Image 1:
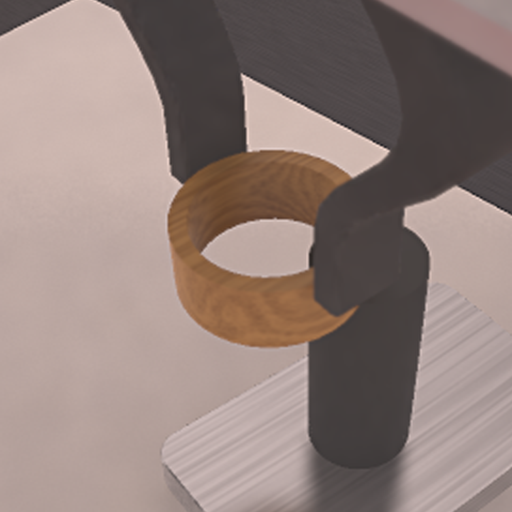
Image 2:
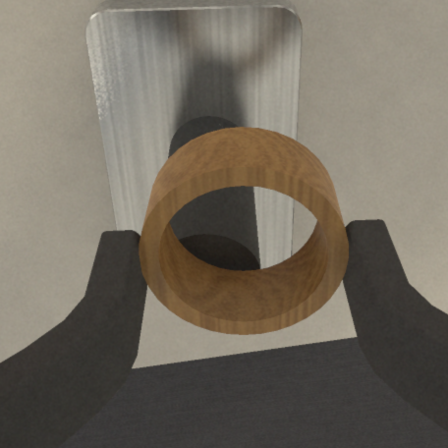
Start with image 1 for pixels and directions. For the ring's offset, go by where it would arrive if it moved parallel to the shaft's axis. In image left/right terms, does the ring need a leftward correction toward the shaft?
No
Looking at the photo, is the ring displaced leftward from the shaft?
Yes
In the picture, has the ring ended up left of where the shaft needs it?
Yes
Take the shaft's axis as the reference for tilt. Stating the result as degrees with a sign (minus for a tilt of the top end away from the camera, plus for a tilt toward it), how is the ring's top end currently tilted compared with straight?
+2°
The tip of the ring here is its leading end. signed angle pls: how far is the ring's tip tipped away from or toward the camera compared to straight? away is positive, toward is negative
+2°
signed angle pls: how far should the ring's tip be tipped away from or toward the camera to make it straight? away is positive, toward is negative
-2°
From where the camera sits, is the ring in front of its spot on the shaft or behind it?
in front
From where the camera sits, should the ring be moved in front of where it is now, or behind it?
behind
